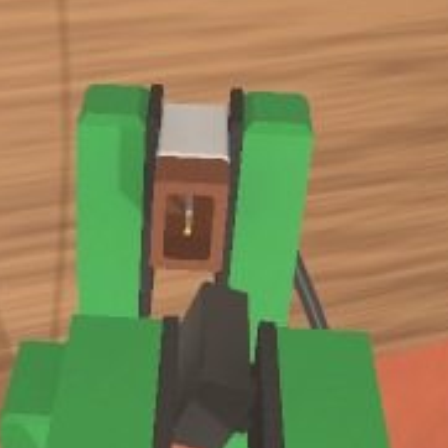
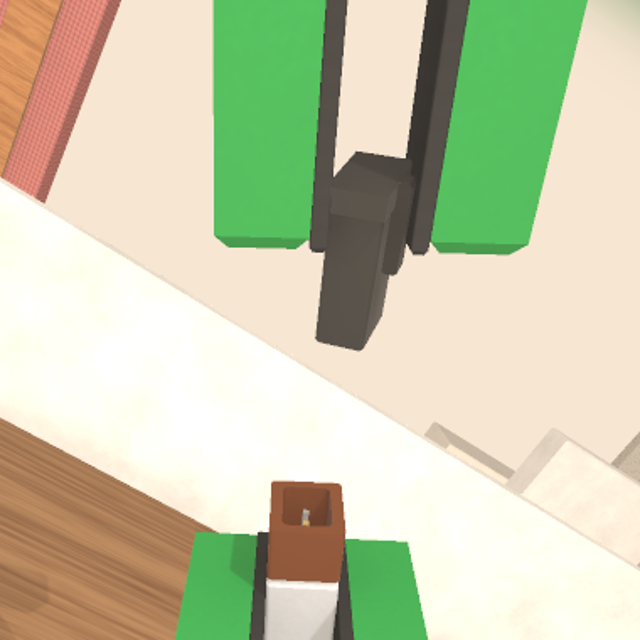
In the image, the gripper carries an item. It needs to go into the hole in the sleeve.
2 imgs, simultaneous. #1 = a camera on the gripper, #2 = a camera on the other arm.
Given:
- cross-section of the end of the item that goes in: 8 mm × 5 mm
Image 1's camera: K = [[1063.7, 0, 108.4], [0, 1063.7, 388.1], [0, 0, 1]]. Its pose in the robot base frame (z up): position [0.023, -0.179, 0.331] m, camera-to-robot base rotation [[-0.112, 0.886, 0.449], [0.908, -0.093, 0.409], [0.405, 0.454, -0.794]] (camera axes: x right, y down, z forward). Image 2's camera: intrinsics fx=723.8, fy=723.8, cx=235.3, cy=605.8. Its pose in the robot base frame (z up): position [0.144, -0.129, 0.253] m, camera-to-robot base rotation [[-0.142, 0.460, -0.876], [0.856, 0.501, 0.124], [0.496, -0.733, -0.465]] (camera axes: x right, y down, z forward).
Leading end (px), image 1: [211, 311]
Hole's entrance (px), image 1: [188, 227]
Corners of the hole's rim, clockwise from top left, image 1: [165, 193], [215, 195], [209, 261], [162, 258]
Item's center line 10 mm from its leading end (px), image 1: [211, 383]
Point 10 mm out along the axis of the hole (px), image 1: [185, 271]
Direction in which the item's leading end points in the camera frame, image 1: [0.07, -0.74, 0.67]
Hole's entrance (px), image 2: [306, 506]
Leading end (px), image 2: [349, 329]
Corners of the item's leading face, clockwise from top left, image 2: [337, 307], [382, 316], [361, 353], [313, 342]
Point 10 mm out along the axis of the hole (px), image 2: [313, 427]
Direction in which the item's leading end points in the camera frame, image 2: [-0.02, 0.65, 0.76]
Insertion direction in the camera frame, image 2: [-0.01, 0.78, 0.63]
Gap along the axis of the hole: 20 mm
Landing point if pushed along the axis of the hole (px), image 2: [330, 500]
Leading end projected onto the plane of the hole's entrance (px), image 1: [213, 217]
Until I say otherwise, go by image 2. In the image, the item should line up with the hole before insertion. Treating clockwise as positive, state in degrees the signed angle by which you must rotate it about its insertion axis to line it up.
-18°
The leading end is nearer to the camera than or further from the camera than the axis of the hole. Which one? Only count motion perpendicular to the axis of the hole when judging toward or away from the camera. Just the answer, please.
Further
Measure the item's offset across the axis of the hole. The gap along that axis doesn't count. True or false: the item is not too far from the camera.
False
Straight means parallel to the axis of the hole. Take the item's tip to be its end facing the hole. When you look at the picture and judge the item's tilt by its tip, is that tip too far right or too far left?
The tip is too far left.
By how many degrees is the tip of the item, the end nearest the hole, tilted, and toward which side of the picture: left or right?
2° to the left
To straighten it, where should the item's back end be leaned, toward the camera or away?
It should be leaned away from the camera.
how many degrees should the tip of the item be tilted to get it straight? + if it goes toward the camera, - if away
+10°
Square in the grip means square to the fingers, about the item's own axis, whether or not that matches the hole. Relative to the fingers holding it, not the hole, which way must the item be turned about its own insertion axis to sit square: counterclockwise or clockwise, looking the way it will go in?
Counterclockwise
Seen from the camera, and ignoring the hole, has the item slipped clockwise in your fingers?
Yes
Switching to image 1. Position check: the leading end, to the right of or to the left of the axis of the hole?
Right
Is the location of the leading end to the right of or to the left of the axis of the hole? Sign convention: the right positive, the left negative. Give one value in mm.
3
